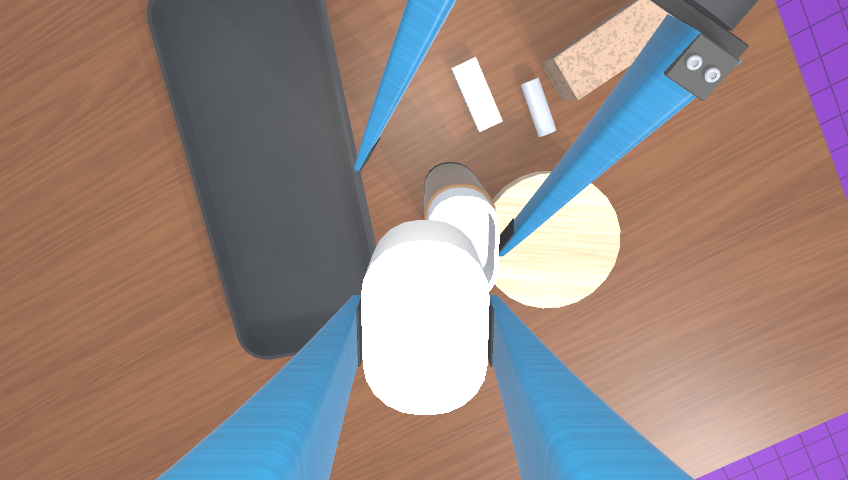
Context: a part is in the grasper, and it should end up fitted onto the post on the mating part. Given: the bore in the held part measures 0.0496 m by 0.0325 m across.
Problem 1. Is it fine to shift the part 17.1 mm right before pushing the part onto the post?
Yes. It's already straight, so go ahead.
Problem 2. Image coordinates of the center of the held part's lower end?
(425, 297)
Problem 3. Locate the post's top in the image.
(463, 249)
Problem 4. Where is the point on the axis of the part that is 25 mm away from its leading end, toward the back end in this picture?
(425, 326)
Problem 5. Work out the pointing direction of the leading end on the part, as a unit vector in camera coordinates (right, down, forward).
[0.00, -0.23, 0.97]
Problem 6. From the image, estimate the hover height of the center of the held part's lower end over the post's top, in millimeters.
62.1 mm
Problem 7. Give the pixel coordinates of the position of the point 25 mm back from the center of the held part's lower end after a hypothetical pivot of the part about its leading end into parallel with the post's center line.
(425, 326)
